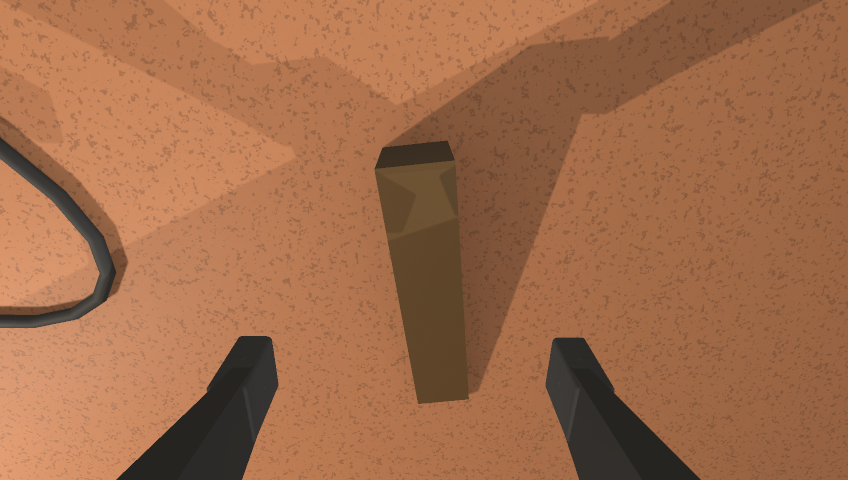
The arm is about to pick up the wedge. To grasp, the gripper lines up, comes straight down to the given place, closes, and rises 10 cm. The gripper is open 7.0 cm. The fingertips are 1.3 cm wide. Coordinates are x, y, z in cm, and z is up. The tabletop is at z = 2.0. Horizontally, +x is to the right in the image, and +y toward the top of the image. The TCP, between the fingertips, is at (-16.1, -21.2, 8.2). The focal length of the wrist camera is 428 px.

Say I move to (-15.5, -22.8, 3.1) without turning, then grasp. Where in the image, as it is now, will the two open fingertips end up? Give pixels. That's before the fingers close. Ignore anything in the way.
(340, 306) and (522, 307)

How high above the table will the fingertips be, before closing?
1.1 cm

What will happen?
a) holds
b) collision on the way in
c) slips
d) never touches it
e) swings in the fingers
a
